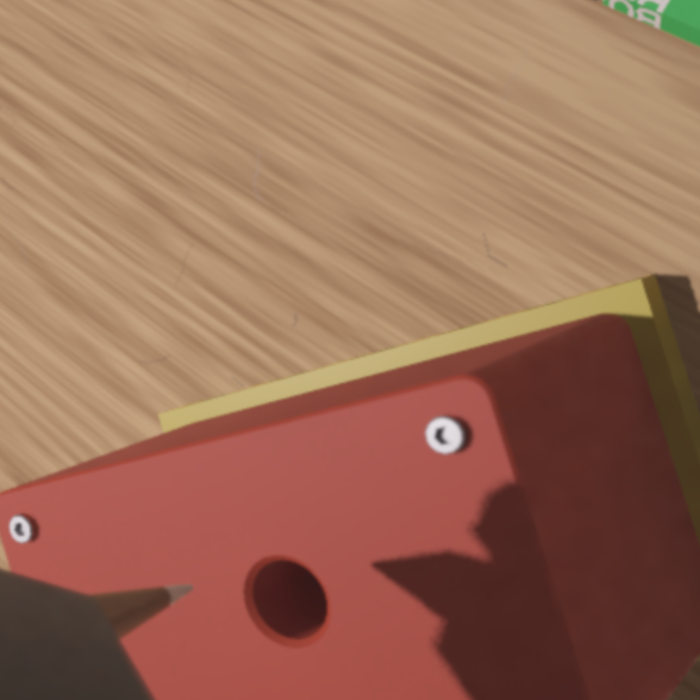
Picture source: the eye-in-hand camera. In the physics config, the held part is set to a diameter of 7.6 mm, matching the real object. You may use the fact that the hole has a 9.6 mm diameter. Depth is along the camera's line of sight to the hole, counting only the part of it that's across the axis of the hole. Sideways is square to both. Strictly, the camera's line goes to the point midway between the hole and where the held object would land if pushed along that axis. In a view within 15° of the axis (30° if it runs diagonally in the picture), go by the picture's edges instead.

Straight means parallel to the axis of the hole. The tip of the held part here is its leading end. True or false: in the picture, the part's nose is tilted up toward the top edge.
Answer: False
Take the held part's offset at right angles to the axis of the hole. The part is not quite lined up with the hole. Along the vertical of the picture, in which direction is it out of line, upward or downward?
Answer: Upward
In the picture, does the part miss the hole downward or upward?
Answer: It misses upward in the picture.
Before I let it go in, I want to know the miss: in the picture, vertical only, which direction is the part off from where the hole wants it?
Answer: Up
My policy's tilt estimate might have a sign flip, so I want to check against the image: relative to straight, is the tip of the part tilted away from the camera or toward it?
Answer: The tip is tilted toward the camera.
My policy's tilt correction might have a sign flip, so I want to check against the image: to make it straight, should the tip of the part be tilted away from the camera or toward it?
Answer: The tip should be tilted away from the camera.
